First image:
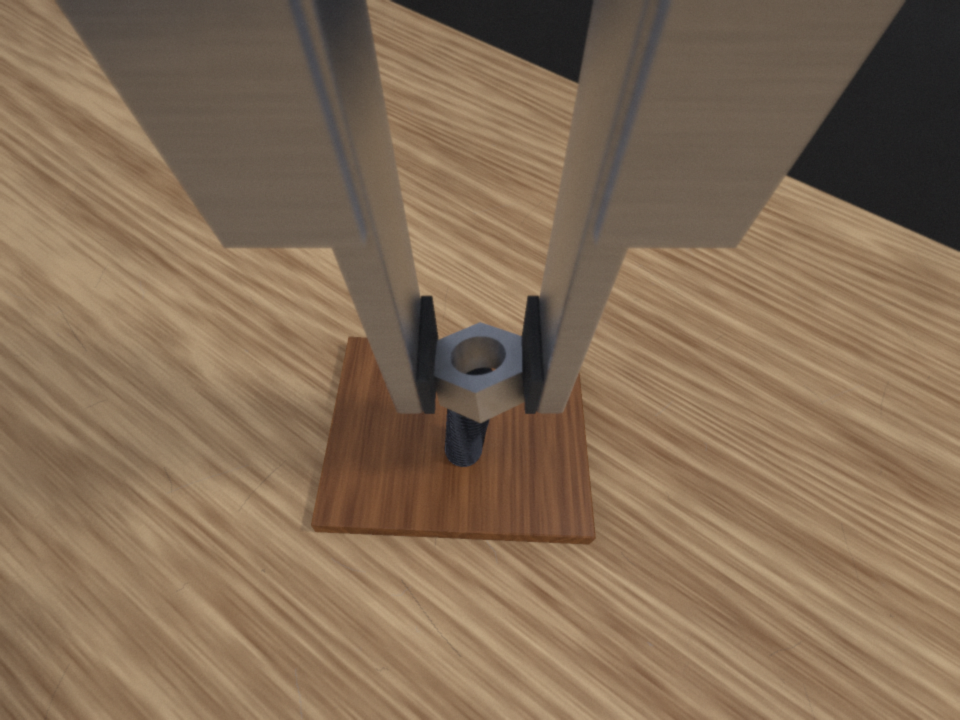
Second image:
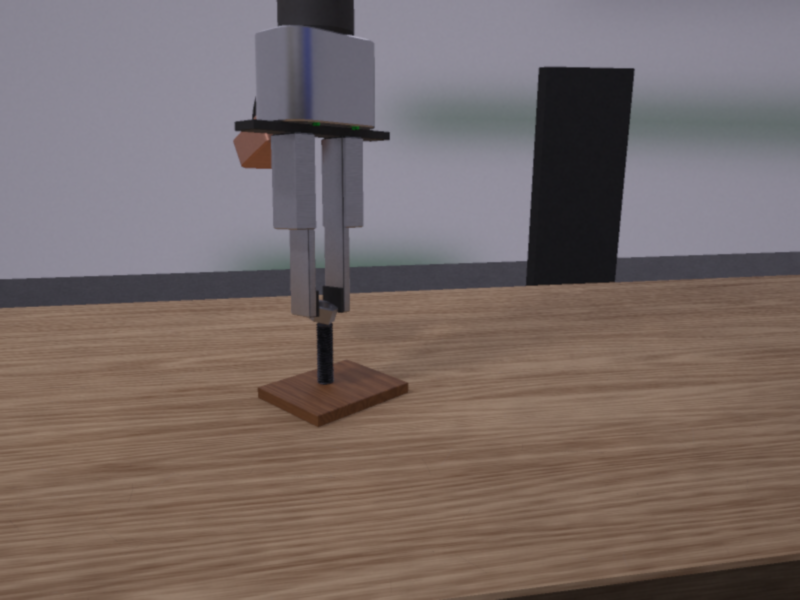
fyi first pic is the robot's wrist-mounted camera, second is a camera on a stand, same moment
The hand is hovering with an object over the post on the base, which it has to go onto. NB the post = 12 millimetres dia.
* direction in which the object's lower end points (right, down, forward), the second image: [-0.29, 0.92, 0.27]
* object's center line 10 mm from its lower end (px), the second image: (322, 304)
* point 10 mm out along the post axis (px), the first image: (476, 357)
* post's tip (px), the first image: (473, 380)
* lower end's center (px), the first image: (482, 386)
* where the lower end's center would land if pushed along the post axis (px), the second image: (319, 323)

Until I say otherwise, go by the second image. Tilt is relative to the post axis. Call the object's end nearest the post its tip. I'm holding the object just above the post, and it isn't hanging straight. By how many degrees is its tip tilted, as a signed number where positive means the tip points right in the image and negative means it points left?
-16°

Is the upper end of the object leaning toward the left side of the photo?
No
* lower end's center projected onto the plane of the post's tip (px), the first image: (481, 393)

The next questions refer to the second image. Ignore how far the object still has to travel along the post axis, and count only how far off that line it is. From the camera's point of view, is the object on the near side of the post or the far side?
The far side.

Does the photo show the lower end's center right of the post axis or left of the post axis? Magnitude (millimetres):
3.8 mm left

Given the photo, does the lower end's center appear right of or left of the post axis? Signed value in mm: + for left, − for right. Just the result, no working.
3.8
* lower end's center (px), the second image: (319, 318)
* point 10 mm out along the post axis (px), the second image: (324, 309)
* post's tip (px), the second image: (324, 323)
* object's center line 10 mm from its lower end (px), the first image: (478, 355)
